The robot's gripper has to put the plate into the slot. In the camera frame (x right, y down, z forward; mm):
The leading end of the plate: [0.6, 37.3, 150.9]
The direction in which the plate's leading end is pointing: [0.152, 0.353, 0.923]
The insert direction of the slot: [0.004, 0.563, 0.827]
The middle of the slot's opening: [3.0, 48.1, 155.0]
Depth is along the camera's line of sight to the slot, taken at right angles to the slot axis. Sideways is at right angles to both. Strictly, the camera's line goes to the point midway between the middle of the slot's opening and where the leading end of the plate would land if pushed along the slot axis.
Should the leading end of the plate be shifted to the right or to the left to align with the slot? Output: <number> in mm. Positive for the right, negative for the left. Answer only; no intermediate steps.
2.5
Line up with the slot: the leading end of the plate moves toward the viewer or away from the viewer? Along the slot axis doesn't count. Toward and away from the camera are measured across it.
toward
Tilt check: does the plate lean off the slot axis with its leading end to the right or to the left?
right
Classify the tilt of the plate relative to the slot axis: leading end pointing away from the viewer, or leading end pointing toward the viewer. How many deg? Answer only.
away, 13°
